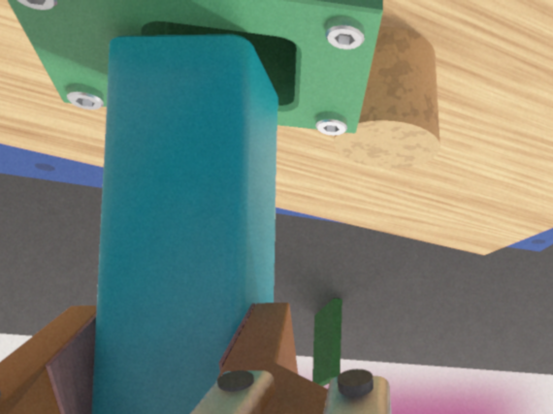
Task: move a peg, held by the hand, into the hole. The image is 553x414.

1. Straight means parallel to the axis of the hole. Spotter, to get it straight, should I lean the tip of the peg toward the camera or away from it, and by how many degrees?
Away from the camera, 2°
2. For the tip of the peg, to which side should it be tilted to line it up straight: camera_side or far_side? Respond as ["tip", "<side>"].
["tip", "far_side"]
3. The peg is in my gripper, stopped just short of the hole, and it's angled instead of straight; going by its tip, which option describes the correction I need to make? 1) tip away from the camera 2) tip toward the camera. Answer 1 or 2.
1
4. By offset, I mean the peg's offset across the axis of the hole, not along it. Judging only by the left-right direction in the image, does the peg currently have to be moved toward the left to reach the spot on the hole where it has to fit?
No
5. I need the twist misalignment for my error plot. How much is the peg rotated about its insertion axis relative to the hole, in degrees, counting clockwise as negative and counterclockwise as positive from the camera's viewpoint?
13°
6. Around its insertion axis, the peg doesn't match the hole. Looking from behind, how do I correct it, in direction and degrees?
Clockwise by 13°
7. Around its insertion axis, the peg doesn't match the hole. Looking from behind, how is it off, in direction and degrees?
Counter-clockwise by 13°
